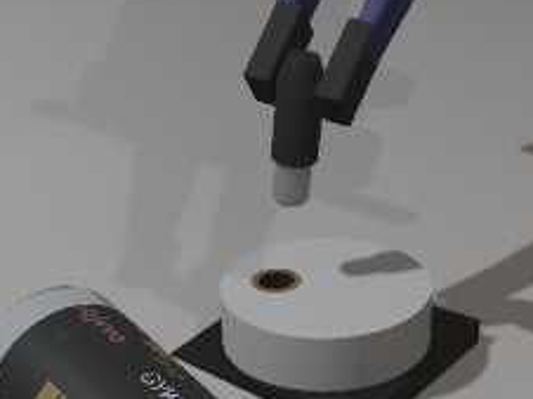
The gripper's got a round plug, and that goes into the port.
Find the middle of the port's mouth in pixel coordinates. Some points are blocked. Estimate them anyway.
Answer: (276, 280)
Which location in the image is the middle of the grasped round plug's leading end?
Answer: (290, 201)
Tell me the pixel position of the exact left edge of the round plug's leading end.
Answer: (277, 200)
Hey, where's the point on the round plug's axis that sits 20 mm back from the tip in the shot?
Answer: (296, 137)
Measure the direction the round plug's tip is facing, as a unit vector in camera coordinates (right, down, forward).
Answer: [-0.08, 0.78, 0.63]
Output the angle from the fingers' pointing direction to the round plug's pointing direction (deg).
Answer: 48.1°
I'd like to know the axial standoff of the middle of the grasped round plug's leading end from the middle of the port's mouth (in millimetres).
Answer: 26.7 mm
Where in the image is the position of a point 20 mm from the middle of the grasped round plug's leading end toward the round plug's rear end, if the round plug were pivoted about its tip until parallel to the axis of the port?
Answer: (288, 137)
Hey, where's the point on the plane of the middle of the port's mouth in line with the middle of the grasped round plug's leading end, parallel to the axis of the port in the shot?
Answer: (291, 281)
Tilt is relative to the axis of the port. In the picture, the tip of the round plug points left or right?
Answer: left
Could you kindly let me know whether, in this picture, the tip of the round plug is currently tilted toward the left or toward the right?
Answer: The tip is tilted toward the left.
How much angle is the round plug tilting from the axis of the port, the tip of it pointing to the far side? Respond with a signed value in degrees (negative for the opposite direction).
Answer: 0.8
